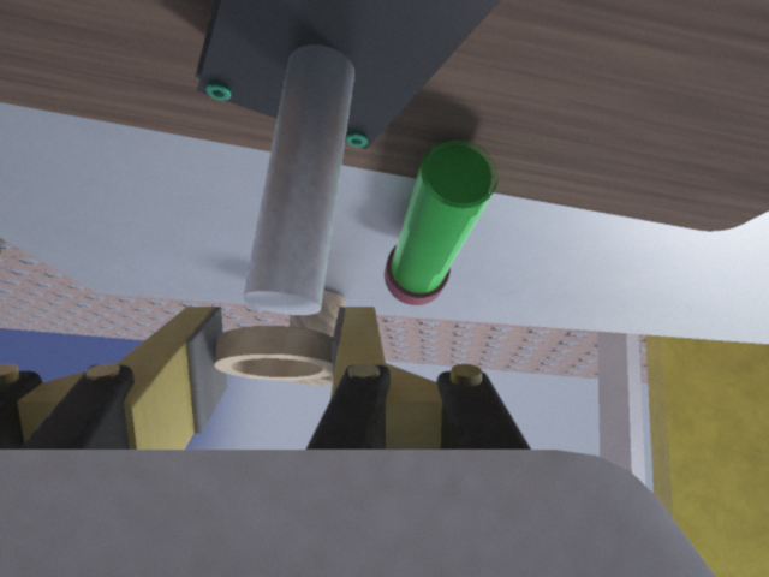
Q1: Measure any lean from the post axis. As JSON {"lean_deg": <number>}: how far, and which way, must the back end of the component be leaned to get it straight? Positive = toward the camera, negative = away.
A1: {"lean_deg": -3}

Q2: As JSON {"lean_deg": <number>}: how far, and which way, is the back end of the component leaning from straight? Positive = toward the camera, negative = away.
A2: {"lean_deg": 3}

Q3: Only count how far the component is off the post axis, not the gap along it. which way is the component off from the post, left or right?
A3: right

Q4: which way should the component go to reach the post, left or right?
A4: left

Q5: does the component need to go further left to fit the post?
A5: yes

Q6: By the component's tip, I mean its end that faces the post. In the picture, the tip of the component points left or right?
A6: left
